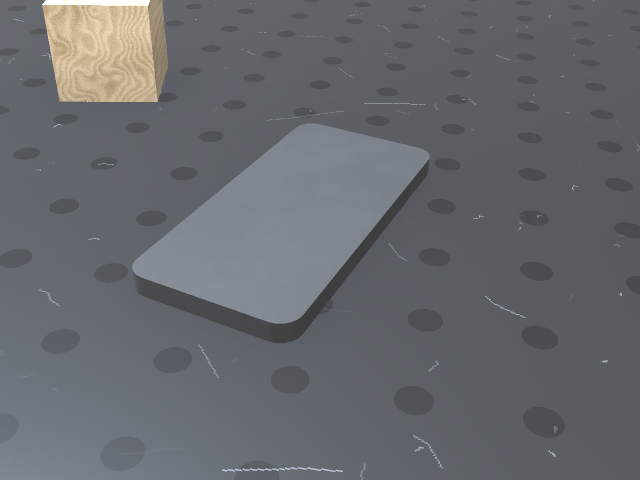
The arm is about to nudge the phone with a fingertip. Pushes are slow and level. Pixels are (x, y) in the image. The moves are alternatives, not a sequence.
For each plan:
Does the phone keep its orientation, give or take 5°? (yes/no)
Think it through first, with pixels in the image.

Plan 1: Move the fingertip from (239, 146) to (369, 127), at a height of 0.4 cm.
Center of mass: (299, 212)
Looking along the push, its line passes 6.2 cm left of the center of mass.
Pushing on the left turns it clockwise.
Answer: no

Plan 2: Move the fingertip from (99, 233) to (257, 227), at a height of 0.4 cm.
Center of mass: (299, 212)
Looking along the push, its line passes 1.0 cm right of the center of mass.
Pushing on the right turns it counterclockwise.
Answer: no

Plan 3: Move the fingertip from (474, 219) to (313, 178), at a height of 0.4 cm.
Center of mass: (299, 212)
Looking along the push, its line passes 2.7 cm right of the center of mass.
Pushing on the right turns it counterclockwise.
Answer: no
